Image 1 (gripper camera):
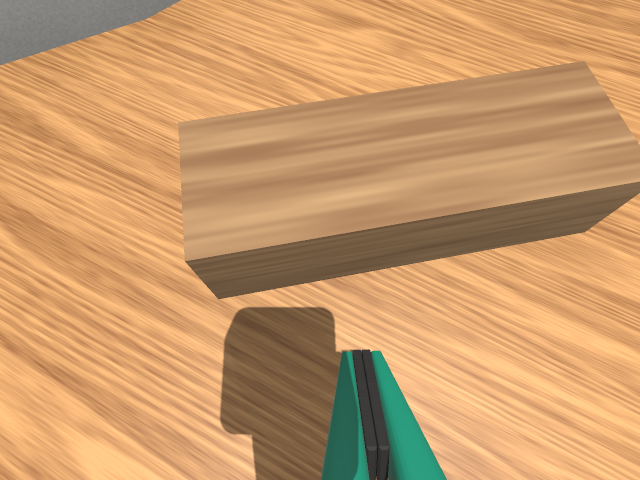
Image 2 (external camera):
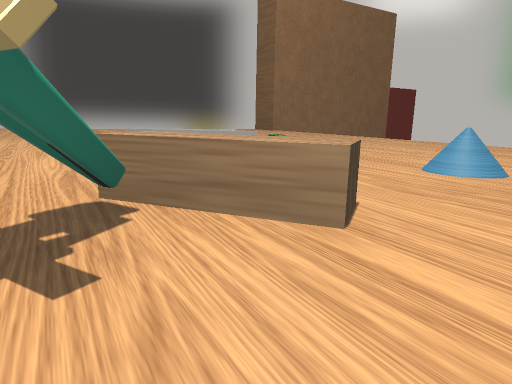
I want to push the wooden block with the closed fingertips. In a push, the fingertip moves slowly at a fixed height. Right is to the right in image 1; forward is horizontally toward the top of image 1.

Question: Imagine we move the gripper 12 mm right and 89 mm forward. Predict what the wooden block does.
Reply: It slides, and turns clockwise by about 35° (seen from above).
